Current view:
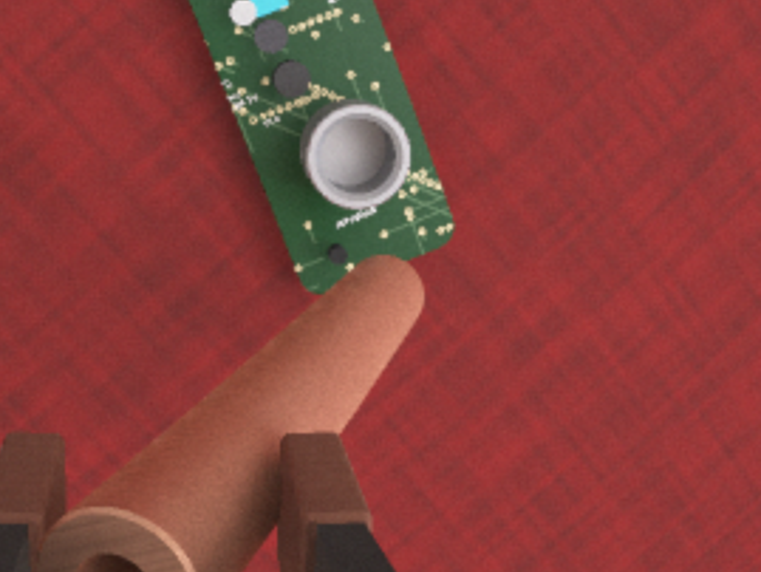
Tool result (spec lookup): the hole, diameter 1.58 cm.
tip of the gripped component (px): [383, 295]
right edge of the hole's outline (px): [396, 157]
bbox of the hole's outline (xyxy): [321, 119, 396, 195]
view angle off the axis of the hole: 12.5 deg
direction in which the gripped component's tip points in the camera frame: [0.36, -0.11, 0.93]
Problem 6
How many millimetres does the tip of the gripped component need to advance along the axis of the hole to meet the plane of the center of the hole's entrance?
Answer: Unclear when looking along the axis: about 15 to 39 mm. A look from the side would settle it.
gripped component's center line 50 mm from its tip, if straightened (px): [445, 385]
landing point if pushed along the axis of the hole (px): [364, 266]
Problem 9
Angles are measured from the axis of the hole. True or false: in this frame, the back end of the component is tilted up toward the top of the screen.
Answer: True
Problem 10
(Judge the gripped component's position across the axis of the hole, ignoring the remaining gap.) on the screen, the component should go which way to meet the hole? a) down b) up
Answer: b
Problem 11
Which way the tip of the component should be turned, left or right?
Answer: It should be turned to the left.
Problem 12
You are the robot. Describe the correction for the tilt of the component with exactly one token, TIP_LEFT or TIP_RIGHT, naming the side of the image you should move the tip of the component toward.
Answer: TIP_LEFT
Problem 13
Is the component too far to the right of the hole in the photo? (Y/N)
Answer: Y
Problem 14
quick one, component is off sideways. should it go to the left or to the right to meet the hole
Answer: to the left
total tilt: 21.0 deg
